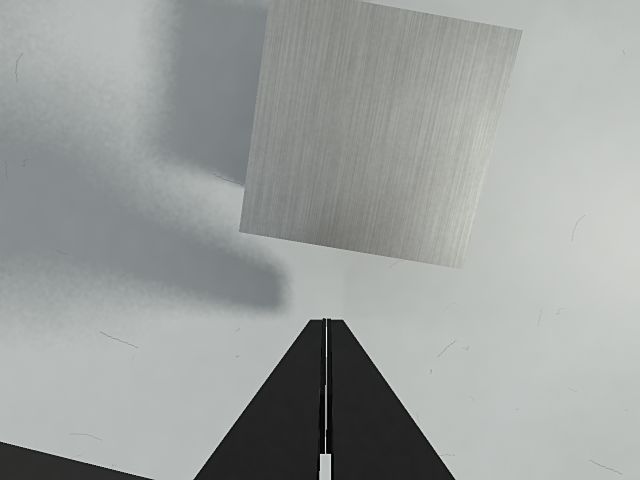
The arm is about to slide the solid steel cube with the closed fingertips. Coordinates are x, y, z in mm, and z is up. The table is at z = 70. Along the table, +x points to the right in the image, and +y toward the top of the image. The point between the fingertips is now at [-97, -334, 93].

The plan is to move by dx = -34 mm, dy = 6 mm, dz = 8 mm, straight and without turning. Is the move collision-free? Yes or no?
Yes

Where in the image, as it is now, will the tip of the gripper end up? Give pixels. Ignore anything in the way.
[190, 332]
